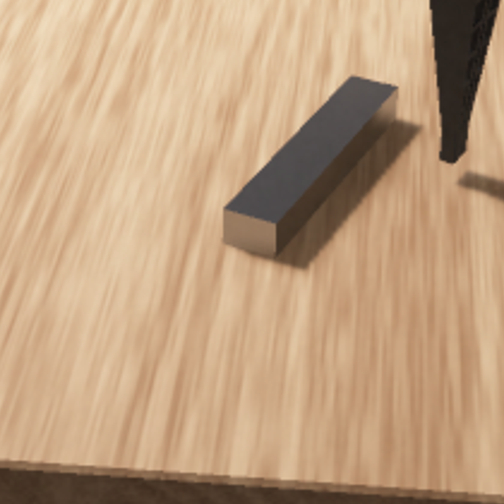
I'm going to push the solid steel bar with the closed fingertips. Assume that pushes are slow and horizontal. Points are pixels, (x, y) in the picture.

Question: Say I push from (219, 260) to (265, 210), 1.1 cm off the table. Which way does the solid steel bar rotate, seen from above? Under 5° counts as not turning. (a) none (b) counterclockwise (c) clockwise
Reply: a
